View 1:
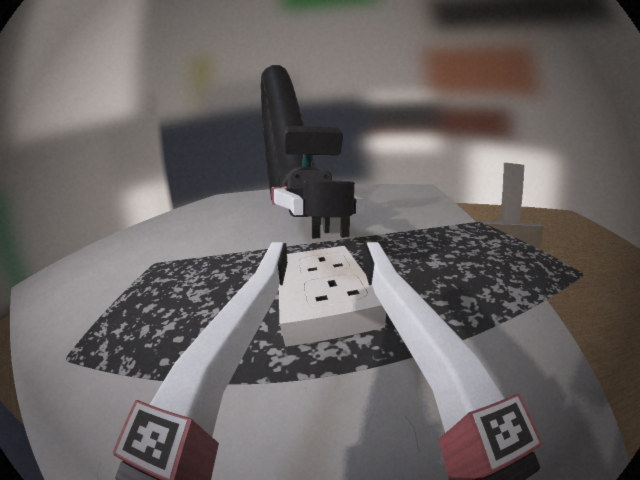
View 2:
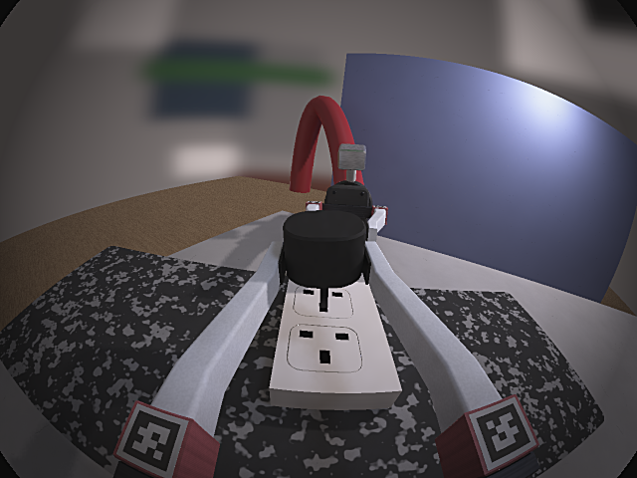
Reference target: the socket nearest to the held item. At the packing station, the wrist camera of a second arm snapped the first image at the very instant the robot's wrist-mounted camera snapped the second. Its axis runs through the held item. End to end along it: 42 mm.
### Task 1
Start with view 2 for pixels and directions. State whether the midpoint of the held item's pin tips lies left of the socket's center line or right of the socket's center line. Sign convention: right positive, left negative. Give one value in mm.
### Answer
-6
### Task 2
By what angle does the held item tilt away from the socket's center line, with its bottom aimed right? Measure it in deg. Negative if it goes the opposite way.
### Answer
6
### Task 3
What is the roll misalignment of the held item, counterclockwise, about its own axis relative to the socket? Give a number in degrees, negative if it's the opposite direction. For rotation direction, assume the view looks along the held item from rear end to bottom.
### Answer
0
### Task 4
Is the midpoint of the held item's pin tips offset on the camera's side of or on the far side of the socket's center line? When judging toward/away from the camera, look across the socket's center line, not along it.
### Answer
Far side
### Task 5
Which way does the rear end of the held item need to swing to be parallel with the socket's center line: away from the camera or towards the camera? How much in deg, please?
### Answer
Away, 4°
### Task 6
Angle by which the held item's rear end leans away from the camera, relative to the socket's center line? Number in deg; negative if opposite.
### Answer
-4
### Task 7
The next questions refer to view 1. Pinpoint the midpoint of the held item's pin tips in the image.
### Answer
[328, 234]
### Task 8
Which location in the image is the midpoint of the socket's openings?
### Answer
[323, 262]
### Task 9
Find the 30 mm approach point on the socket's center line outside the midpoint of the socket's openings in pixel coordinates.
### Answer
[320, 230]
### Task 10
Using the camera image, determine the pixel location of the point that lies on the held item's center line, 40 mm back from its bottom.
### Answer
[328, 183]
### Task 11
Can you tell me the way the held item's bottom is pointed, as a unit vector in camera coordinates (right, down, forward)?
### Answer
[-0.01, 0.96, 0.27]
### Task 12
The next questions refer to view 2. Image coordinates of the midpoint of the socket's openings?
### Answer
[324, 346]
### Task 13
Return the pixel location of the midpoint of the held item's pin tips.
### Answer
[323, 294]
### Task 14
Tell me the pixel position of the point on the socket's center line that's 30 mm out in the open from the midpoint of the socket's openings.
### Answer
[332, 308]
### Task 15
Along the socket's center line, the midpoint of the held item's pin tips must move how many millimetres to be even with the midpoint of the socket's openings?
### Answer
30 mm
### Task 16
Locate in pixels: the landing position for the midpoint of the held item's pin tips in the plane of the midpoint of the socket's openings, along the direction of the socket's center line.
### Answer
[317, 332]
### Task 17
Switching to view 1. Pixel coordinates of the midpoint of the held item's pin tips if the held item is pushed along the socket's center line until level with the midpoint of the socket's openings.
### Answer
[330, 267]
